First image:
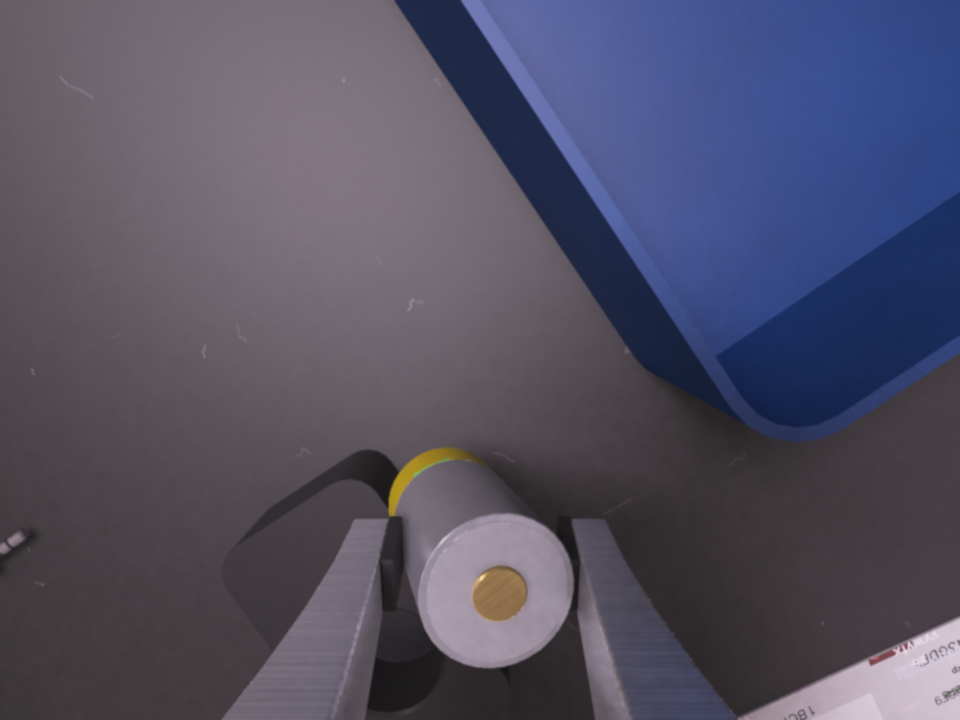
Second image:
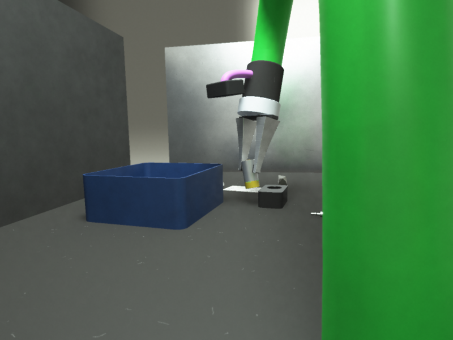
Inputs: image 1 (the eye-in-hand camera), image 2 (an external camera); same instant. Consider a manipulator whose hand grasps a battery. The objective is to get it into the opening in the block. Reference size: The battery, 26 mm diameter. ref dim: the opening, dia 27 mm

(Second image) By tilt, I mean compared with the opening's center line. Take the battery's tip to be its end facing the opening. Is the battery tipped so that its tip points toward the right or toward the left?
Its tip points toward the right.
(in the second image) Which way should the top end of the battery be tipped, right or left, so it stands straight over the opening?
It should be tipped right.
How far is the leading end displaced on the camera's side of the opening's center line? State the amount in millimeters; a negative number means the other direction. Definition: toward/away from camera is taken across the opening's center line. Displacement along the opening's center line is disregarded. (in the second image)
18
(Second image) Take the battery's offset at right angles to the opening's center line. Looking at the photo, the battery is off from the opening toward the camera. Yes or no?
Yes
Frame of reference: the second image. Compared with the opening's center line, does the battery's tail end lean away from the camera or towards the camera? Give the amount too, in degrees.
Away, 8°
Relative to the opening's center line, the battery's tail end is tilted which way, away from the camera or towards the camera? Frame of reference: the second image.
Away
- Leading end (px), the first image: (444, 502)
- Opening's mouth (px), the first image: (386, 662)
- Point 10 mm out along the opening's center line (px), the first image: (380, 686)
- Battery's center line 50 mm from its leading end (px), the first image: (498, 592)
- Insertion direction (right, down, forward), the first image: [-0.01, -0.12, 0.99]
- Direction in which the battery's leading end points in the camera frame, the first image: [-0.22, -0.09, 0.97]
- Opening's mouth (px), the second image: (274, 187)
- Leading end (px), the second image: (252, 187)
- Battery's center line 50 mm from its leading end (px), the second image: (247, 160)
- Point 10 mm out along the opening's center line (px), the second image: (274, 182)
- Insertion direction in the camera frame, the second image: [0.02, 0.99, 0.13]
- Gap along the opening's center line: 3 mm
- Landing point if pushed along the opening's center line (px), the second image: (252, 189)
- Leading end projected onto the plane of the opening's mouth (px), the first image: (445, 498)
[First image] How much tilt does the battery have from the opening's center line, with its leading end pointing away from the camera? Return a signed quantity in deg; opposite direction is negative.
4
